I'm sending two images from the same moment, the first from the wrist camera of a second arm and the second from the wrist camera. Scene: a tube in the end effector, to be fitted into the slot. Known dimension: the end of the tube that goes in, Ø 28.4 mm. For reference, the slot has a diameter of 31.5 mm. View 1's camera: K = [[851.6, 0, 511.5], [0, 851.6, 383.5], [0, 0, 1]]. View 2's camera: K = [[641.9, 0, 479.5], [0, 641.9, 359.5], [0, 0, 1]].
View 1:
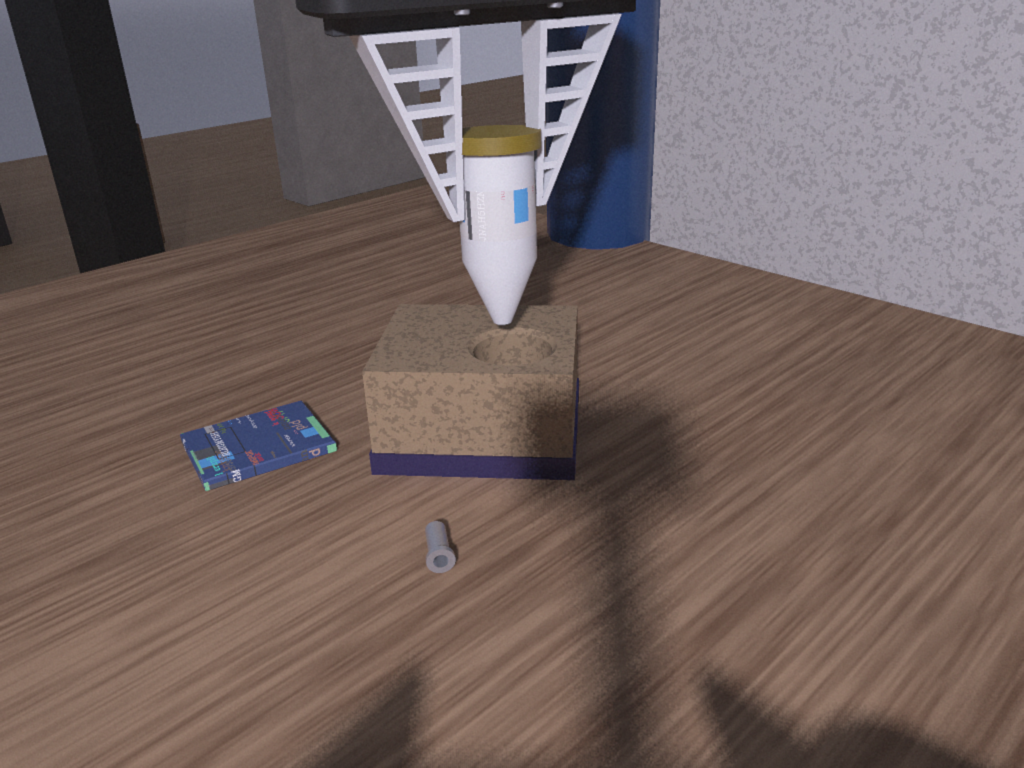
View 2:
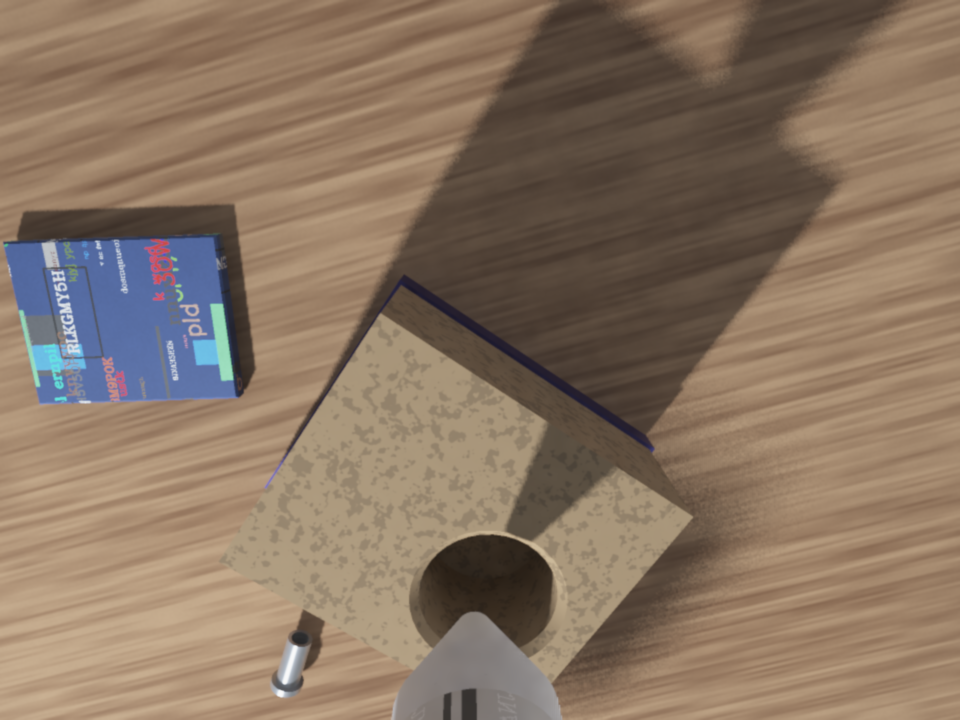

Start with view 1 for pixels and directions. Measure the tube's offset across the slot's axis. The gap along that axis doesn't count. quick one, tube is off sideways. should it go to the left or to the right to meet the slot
to the right
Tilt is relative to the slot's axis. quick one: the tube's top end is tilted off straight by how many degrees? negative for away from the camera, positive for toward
-4°
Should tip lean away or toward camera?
away
